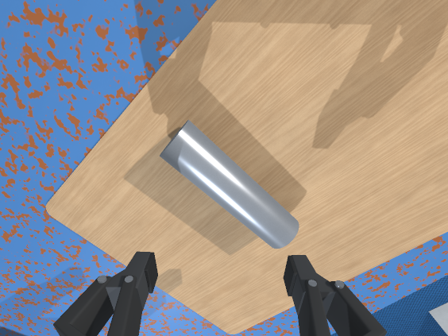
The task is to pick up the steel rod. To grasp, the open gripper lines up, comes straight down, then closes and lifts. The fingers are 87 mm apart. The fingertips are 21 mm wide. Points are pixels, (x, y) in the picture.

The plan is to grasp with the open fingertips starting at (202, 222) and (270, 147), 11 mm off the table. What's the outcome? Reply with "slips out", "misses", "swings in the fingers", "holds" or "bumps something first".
holds
